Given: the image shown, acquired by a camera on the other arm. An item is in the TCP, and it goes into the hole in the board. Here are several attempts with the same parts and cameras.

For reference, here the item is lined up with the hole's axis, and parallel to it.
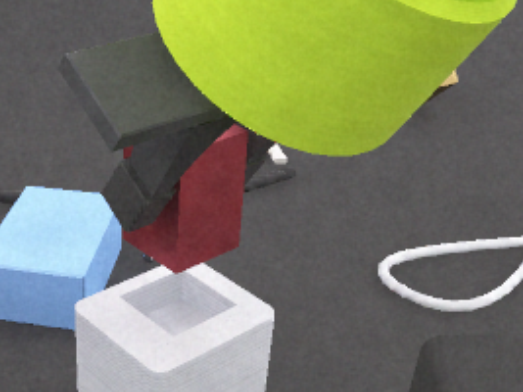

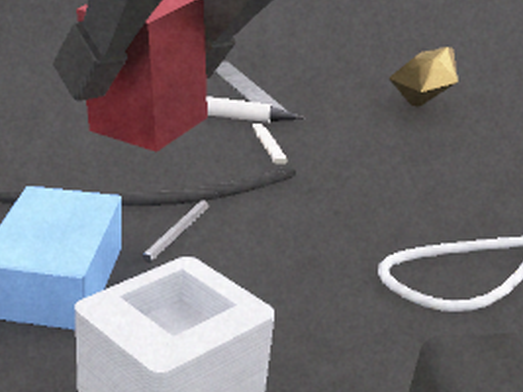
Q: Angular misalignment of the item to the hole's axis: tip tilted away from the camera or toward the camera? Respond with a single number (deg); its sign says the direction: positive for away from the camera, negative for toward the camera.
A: 3
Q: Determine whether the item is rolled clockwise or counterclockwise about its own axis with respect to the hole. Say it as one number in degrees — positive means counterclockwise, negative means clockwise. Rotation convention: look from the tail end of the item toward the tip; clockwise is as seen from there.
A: 13
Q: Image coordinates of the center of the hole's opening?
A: [178, 300]
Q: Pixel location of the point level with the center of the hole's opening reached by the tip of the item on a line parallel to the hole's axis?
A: [145, 279]

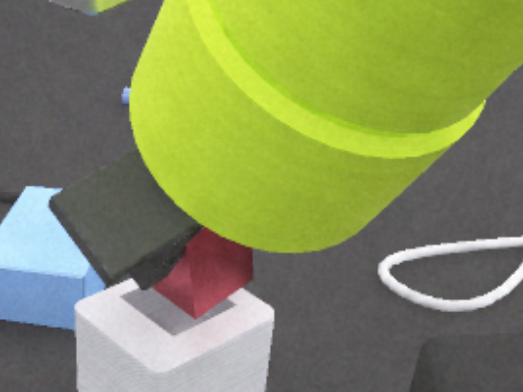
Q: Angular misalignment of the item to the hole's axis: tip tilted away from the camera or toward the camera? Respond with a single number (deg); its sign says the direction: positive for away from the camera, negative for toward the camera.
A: 9
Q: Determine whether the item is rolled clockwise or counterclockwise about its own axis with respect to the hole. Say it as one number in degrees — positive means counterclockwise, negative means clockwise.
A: 0
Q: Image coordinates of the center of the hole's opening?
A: [178, 300]
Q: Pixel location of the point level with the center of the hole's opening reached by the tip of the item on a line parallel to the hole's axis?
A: [198, 290]

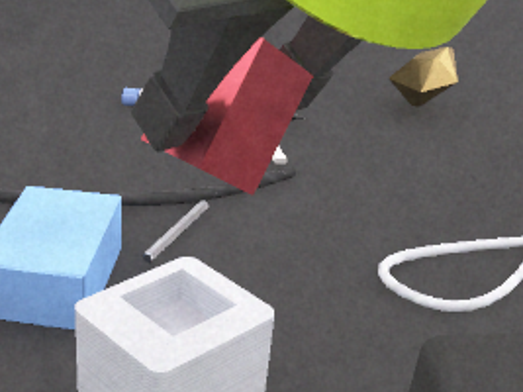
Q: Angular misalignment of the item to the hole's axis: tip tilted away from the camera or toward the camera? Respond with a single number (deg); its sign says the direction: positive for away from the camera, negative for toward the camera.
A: -26
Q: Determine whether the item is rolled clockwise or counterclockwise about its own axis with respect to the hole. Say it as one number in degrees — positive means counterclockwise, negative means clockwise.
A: -2
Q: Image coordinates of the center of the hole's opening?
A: [178, 300]
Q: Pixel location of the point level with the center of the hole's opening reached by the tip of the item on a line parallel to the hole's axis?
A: [189, 312]

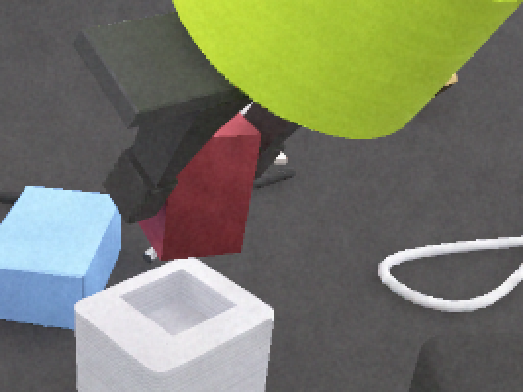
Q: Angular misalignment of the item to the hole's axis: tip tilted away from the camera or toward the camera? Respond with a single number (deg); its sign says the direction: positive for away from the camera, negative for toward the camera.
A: 1
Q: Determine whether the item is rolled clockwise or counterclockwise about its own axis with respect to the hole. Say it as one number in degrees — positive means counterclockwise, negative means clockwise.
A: -21
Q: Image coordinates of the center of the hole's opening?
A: [178, 300]
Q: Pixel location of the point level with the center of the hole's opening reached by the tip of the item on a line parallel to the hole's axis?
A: [183, 304]

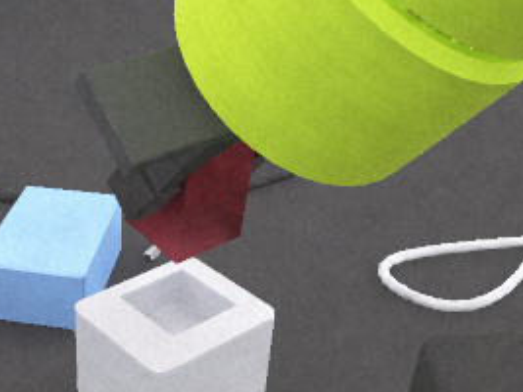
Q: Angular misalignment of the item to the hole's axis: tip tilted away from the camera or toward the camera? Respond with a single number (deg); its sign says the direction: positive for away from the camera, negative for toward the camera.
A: 7
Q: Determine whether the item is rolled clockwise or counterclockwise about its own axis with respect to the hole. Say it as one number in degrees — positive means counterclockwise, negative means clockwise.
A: -1
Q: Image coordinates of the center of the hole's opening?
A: [178, 300]
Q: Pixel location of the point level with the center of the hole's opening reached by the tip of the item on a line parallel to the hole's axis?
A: [179, 296]

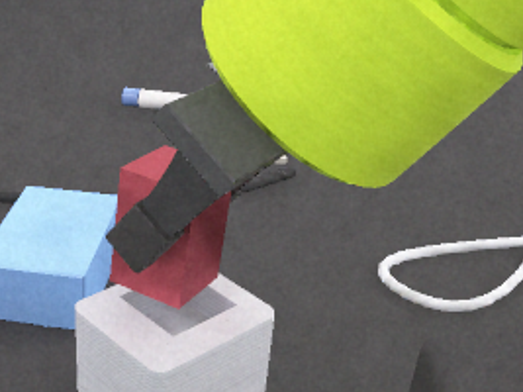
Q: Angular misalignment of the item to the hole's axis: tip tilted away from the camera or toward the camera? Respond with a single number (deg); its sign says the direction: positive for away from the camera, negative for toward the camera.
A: -3
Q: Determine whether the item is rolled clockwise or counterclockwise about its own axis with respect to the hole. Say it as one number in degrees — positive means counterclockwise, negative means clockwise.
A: 19
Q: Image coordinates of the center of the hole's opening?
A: [178, 300]
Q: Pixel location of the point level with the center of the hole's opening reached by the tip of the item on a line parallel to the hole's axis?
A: [164, 294]

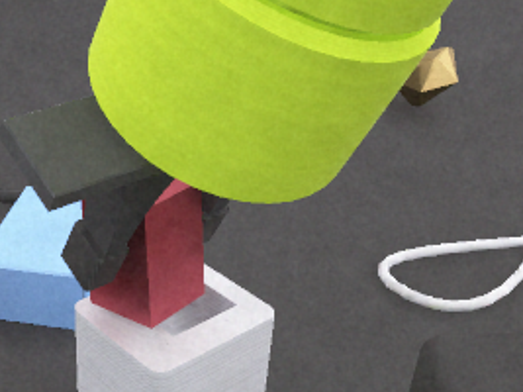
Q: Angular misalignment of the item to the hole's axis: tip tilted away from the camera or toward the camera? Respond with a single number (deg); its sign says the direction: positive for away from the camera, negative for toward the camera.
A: -4
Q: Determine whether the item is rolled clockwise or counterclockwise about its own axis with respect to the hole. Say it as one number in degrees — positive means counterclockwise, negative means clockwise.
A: 10
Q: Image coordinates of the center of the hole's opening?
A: [178, 300]
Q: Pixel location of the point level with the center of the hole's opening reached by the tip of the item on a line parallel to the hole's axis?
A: [147, 307]
